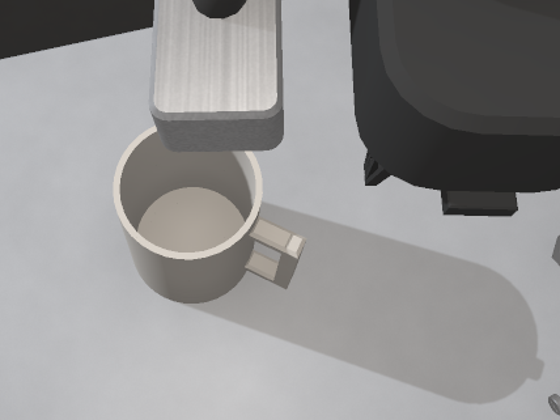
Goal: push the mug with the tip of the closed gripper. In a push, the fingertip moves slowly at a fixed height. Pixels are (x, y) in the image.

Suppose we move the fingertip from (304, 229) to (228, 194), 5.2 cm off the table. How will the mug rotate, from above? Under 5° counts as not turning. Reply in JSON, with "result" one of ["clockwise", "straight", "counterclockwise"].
{"result": "counterclockwise"}
